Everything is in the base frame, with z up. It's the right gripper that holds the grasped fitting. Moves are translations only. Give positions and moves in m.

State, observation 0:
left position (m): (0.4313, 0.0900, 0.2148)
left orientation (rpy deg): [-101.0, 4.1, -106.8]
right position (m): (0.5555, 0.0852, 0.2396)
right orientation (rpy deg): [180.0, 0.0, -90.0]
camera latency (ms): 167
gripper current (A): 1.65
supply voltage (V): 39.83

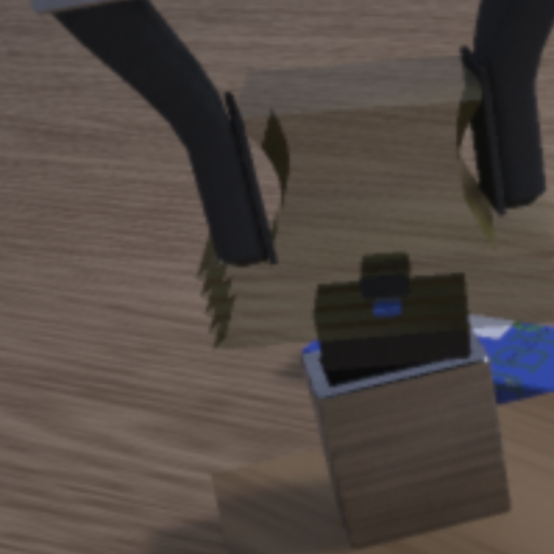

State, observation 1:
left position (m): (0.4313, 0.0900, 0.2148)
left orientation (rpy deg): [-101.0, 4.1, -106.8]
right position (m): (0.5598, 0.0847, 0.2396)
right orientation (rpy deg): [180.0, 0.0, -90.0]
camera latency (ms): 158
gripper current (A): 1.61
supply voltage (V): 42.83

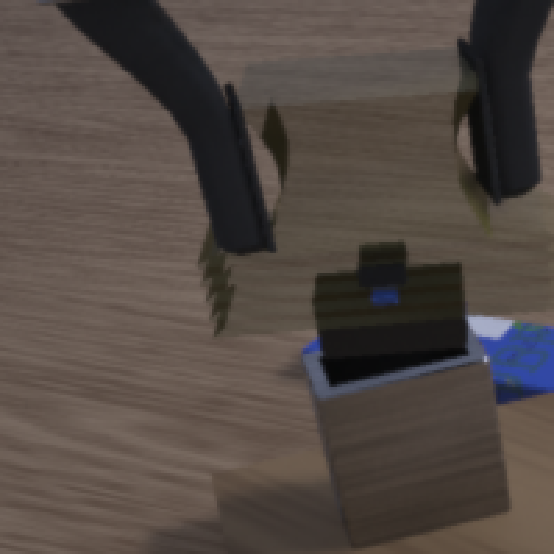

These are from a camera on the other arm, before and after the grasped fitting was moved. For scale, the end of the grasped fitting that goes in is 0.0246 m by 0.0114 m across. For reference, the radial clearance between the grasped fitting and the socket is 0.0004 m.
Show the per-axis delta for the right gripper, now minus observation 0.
(0.0043, -0.0005, 0.0000)
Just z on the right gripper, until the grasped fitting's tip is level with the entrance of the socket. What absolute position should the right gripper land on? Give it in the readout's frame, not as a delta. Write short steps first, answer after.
Now at (0.5598, 0.0847, 0.2396)
Move by (0.0000, 0.0000, -0.0062)
x: 0.5598 + 0.0000 = 0.5598
y: 0.0847 + 0.0000 = 0.0847
z: 0.2396 - 0.0062 = 0.2334
Final answer: (0.5598, 0.0847, 0.2334)
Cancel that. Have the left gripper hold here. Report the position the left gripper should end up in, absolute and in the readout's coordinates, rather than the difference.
(0.4313, 0.0900, 0.2148)
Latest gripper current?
1.61 A
